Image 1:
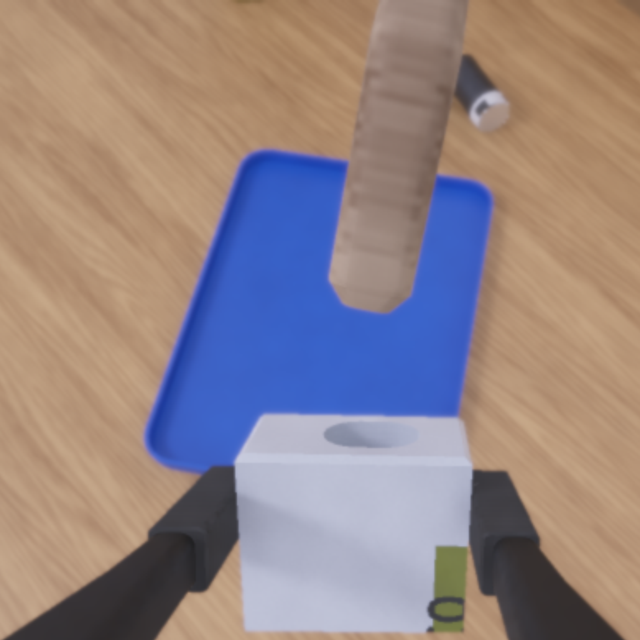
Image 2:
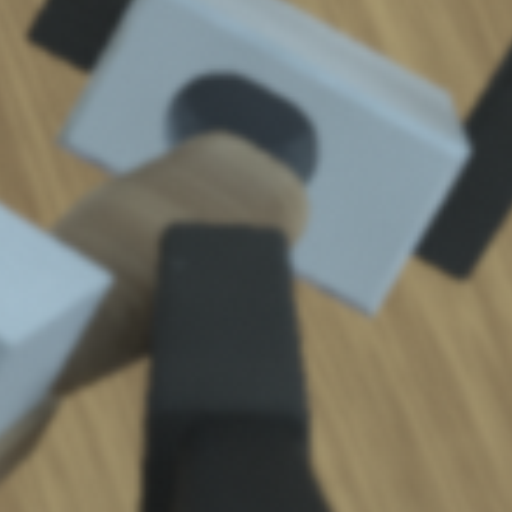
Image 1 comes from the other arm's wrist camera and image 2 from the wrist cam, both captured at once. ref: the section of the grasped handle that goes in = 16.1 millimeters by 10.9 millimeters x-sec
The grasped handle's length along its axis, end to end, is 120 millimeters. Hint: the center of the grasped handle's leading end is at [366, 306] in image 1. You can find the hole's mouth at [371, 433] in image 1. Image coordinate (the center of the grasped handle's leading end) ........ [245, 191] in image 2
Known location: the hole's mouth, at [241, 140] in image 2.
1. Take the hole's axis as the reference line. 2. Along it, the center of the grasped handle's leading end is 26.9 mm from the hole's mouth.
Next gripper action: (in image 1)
Swing the grasped handle's back end 10 degrees left, pivoting on its leading end. Then push it straight in.

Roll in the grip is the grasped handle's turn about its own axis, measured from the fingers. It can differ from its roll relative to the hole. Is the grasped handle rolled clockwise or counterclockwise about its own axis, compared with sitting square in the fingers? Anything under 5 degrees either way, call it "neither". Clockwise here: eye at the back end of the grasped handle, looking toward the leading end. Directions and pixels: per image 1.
Clockwise
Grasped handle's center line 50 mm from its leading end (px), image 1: [420, 26]
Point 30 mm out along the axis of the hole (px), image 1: [372, 290]
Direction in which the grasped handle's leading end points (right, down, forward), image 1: [-0.21, 0.92, 0.32]
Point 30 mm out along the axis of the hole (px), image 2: [231, 199]
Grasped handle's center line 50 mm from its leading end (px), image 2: [140, 265]
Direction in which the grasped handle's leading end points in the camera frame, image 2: [0.16, -0.01, 0.99]
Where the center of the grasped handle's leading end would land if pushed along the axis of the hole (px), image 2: [252, 140]
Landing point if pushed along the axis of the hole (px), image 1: [366, 435]
